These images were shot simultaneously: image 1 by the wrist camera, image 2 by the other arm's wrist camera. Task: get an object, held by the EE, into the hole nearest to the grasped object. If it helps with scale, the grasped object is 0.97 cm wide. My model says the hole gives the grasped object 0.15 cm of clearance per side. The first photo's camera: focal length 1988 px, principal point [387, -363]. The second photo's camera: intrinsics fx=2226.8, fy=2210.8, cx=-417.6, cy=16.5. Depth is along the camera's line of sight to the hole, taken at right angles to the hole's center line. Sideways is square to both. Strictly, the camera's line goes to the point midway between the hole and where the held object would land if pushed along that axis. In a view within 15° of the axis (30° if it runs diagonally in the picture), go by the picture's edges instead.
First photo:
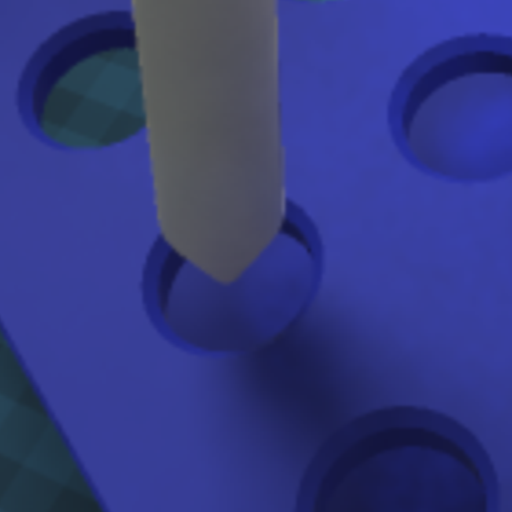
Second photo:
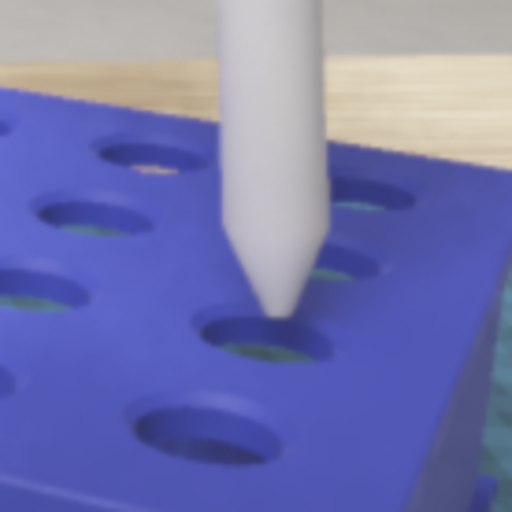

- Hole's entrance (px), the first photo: [232, 270]
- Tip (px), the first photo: [226, 269]
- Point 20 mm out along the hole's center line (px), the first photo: [172, 125]
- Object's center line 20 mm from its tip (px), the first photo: [214, 120]
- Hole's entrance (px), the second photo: [269, 331]
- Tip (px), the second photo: [278, 313]
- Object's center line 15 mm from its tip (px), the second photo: [273, 161]
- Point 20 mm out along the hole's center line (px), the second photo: [290, 136]
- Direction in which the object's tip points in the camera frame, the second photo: [0.06, 0.99, 0.11]
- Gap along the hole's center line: 1.7 mm
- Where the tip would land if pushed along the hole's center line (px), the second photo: [276, 330]
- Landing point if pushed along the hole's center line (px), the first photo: [231, 280]
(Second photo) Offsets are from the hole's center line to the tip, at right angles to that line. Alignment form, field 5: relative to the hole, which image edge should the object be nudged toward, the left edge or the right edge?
Left edge
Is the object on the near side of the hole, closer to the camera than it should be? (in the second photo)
No
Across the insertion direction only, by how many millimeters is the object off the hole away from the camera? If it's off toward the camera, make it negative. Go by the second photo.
+0.6 mm
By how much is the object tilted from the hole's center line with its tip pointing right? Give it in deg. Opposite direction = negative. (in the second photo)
+7
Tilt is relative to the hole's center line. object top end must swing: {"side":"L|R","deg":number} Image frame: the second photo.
{"side":"R","deg":7}
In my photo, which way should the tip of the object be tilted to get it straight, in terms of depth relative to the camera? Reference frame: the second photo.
Away from the camera
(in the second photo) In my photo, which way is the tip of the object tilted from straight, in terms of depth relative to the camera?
Toward the camera
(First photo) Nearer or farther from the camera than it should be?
nearer
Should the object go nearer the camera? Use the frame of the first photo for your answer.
No
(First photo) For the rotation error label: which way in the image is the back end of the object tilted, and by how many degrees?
Right, 9°
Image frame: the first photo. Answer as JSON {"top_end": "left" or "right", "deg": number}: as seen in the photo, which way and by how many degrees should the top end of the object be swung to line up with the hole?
{"top_end": "left", "deg": 9}
